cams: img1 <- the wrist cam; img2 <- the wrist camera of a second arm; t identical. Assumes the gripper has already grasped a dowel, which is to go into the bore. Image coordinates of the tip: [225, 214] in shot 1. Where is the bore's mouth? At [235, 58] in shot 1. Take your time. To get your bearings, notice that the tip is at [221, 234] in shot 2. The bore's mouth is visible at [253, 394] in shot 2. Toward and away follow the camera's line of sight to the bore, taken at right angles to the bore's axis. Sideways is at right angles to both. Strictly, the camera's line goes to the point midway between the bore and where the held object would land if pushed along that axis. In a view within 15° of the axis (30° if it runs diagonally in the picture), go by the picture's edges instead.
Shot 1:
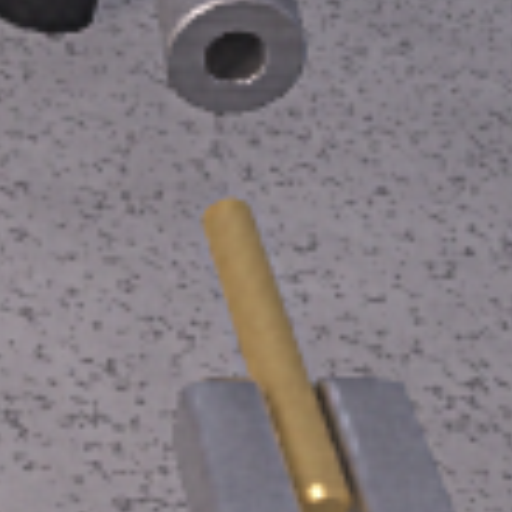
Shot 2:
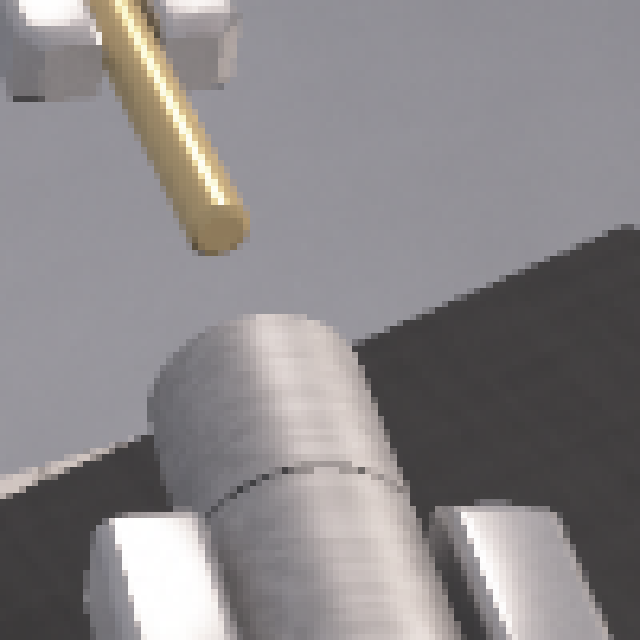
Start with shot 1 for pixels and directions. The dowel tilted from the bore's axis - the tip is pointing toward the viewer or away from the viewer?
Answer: toward

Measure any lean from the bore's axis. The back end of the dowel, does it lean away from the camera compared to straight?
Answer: Yes

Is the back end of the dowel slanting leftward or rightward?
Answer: It slants rightward.

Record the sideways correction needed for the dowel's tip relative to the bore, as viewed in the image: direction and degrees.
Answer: Right, 5°

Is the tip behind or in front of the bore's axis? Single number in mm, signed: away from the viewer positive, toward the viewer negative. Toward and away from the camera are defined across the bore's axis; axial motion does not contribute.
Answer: 2
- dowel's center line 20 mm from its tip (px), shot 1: [269, 347]
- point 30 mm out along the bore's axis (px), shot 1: [268, 227]
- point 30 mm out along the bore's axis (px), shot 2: [175, 151]
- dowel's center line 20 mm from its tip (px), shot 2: [151, 95]
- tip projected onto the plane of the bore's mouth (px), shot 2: [286, 431]
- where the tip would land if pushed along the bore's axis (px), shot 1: [204, 84]
